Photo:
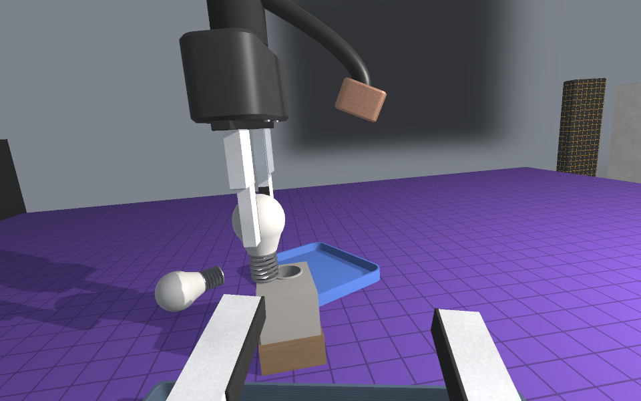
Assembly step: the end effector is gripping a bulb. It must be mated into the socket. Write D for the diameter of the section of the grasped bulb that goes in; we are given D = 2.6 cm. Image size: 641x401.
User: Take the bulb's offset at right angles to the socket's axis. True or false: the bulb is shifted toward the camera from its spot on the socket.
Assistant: True
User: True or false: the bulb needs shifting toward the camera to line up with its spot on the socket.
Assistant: False
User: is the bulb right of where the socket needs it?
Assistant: no
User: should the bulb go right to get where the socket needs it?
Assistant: yes
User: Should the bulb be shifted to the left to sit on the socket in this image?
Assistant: No
